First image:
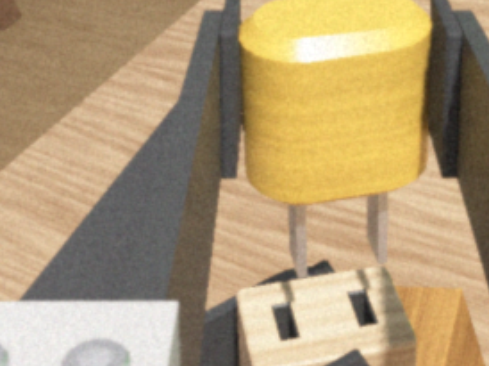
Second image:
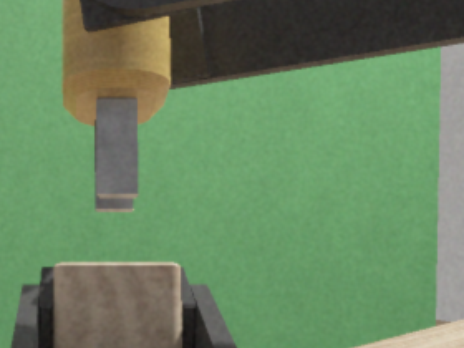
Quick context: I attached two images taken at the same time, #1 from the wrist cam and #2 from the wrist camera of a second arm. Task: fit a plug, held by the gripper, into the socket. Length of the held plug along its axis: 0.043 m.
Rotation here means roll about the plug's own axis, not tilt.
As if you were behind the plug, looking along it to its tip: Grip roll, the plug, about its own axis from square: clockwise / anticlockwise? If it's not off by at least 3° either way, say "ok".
Anticlockwise
